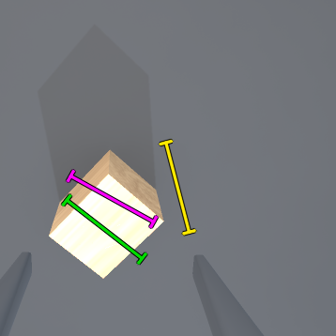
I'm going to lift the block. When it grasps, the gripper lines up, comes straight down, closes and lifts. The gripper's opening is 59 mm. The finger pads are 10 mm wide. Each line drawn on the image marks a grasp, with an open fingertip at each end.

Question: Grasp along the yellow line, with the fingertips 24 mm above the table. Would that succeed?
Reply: No
